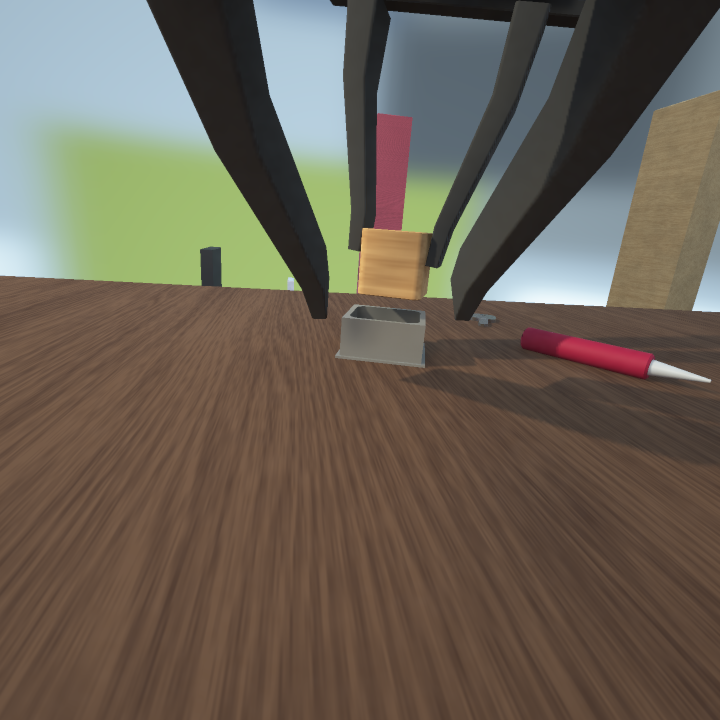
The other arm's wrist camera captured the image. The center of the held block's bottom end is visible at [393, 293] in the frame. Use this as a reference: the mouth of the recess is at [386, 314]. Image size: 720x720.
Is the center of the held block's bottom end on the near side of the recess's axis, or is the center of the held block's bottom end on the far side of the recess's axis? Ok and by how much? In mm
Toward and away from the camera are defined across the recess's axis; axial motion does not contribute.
Unclear from this view: somewhere between 4 mm to the near side and 8 mm to the far side. A closer look or another angle would help.

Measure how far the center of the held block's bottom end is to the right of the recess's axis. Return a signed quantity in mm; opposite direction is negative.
3

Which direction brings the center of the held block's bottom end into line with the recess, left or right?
Left

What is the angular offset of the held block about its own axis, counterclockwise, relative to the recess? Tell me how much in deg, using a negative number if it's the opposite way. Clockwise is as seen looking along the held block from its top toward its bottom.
-8

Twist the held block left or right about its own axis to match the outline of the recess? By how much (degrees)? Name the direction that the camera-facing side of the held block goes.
Right, 8°

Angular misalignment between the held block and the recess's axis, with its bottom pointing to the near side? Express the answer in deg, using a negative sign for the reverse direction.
0

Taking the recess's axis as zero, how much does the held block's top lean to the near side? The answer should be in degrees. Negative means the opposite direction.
0

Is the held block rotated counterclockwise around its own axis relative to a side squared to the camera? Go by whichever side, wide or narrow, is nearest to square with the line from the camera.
No

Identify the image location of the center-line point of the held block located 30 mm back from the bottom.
[399, 236]

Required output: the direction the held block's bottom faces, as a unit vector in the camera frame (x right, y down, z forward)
[-0.07, 0.95, 0.29]

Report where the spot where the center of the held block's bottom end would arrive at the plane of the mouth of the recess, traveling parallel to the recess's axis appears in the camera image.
[391, 312]

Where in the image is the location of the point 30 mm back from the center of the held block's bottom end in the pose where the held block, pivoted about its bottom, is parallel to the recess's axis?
[399, 236]
